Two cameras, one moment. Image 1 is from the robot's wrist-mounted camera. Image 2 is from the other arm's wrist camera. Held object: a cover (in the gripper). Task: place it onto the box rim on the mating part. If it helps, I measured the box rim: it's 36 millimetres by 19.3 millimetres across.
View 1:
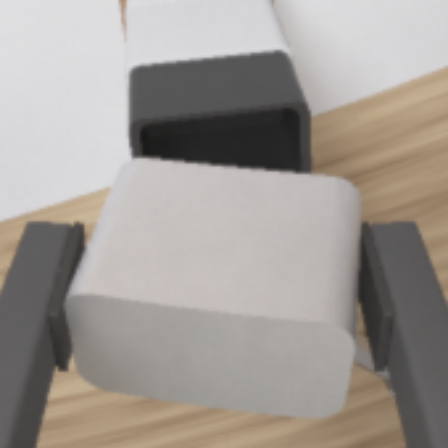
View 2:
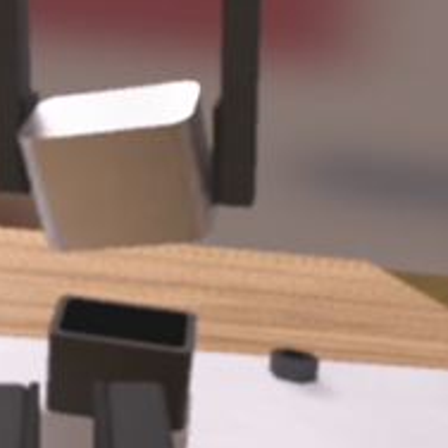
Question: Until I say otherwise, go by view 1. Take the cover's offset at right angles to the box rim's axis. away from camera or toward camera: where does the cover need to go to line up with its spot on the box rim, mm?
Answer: away from camera, 3.0 mm
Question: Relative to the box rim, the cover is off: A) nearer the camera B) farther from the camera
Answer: A
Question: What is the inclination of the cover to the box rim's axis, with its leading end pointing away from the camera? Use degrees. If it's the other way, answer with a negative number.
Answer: -3.4
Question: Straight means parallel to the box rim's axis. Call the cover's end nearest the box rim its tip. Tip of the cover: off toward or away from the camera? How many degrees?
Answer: Toward, 3.4°
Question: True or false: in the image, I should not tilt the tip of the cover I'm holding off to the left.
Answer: False
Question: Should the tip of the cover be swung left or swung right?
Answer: It should be swung left.
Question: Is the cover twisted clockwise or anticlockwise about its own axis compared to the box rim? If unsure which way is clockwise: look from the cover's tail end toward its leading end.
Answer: clockwise
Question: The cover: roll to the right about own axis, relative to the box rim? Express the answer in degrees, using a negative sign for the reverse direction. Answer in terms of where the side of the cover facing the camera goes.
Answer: +4.1
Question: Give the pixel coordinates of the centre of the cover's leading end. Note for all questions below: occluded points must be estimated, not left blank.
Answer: (237, 220)
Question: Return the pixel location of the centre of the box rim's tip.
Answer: (222, 152)
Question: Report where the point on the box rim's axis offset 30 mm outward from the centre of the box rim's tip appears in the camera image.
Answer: (239, 249)
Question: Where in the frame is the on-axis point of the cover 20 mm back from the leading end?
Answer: (217, 309)
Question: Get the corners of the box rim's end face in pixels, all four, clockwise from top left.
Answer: (125, 120), (310, 100), (312, 180), (138, 200)
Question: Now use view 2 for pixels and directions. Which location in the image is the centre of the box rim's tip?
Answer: (124, 321)
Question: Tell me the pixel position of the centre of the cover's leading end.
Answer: (134, 223)
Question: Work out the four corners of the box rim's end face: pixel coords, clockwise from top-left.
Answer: (60, 293), (197, 311), (194, 353), (46, 332)
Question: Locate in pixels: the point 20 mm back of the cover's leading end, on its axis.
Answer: (117, 149)
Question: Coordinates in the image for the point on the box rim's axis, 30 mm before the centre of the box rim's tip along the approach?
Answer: (132, 213)
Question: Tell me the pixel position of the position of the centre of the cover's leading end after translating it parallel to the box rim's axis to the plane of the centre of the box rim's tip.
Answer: (126, 315)
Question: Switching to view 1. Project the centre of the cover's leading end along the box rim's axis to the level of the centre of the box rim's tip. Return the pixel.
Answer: (222, 139)
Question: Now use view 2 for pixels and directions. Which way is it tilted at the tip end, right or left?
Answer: right
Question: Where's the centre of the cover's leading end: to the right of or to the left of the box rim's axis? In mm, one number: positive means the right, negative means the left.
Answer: +0.5
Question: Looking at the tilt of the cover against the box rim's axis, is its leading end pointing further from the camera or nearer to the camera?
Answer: further
